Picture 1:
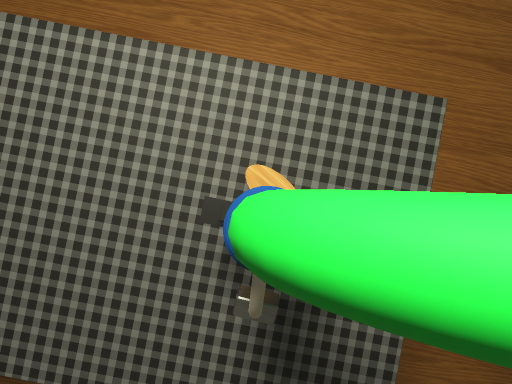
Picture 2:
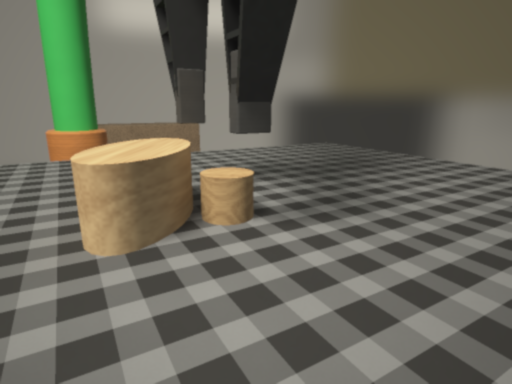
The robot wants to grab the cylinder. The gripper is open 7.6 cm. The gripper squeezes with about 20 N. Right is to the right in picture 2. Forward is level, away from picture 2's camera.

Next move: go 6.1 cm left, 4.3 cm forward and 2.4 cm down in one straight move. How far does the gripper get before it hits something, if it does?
About 3.5 cm
